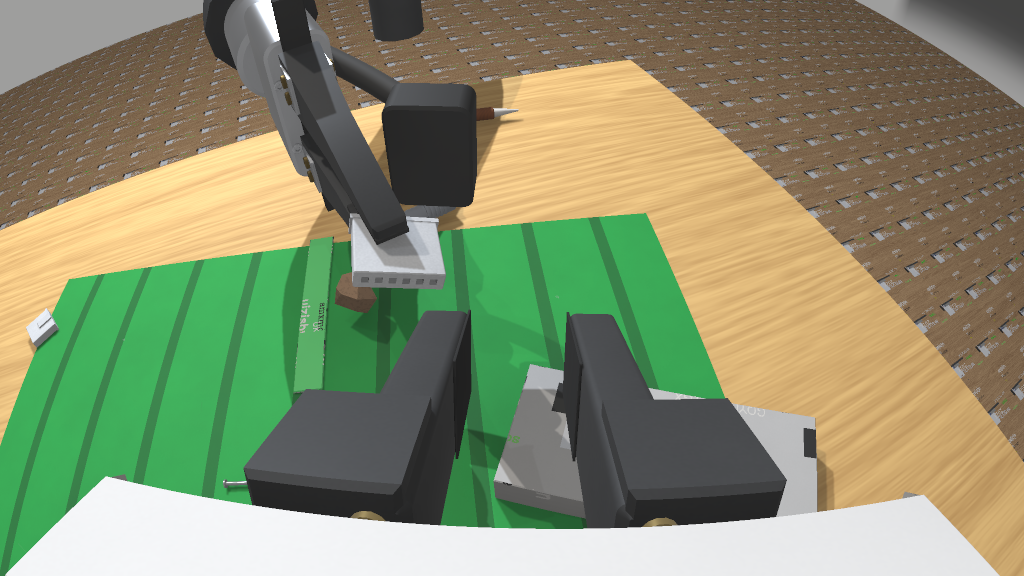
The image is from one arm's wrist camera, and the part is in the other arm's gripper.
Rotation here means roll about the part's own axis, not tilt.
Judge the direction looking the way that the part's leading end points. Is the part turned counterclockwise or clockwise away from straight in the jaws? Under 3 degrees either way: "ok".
Counterclockwise
